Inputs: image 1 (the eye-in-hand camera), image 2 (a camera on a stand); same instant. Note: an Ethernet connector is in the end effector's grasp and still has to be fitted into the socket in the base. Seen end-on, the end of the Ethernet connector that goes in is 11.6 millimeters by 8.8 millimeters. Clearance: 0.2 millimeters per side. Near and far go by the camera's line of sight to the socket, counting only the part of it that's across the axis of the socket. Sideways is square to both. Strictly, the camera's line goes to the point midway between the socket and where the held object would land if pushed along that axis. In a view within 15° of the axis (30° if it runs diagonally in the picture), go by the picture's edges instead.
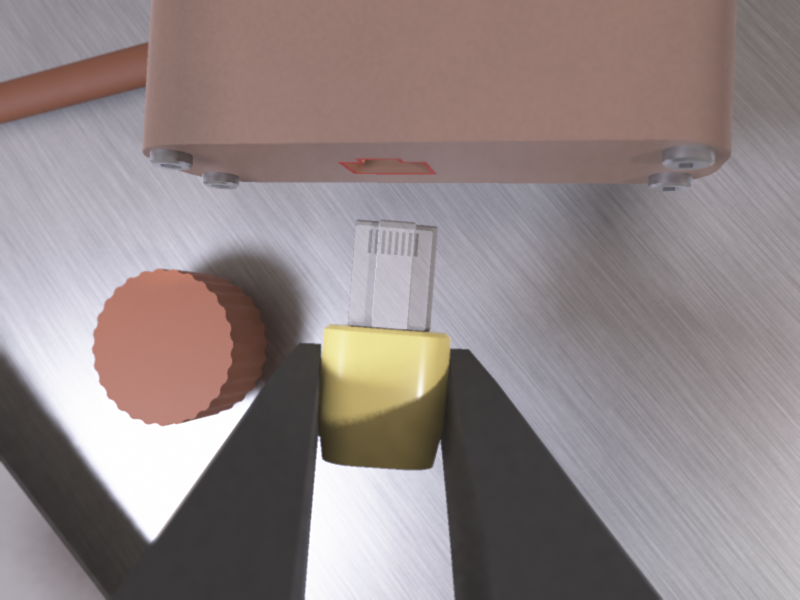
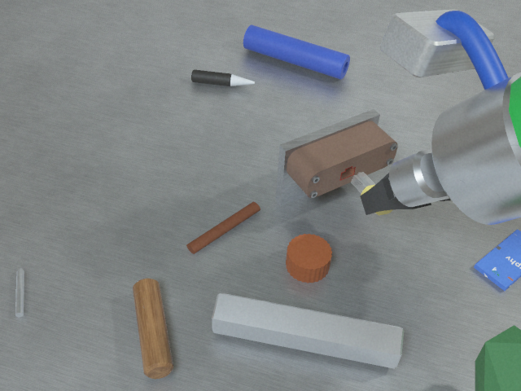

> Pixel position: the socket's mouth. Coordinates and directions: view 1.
(388, 168)
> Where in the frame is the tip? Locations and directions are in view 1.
(395, 225)
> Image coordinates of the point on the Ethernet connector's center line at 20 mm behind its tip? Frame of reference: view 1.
(385, 363)
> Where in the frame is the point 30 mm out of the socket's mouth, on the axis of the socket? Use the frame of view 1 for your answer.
(378, 368)
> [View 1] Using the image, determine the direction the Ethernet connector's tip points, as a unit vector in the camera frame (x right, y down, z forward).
[0.08, -1.00, 0.02]
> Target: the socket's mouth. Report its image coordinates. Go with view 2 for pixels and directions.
(347, 173)
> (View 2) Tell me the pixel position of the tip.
(358, 177)
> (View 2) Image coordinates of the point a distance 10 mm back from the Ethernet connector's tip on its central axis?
(366, 186)
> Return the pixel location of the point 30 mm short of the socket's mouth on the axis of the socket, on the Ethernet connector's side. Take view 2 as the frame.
(373, 199)
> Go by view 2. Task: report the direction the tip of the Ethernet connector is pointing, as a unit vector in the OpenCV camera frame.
[-0.49, -0.63, 0.60]
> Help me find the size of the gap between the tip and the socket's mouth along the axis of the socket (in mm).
9
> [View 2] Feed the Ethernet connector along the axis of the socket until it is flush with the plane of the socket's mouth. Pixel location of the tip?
(350, 170)
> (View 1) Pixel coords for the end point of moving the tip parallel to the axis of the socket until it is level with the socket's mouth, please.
(398, 164)
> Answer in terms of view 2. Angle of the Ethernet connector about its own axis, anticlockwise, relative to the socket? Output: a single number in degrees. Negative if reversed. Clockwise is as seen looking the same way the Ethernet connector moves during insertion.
-17.3
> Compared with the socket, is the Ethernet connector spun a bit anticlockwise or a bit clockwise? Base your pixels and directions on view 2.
clockwise
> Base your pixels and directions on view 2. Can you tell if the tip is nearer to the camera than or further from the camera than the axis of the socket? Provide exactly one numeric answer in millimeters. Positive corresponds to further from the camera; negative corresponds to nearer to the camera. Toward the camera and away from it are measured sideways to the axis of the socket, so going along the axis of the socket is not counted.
-1
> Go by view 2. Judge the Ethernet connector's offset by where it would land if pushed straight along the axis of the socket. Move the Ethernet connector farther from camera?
Yes
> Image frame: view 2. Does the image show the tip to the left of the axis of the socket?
no
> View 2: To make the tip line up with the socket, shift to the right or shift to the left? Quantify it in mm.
3 mm left
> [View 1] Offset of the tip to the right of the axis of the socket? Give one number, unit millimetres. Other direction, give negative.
2
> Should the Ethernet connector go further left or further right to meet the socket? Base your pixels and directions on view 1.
left
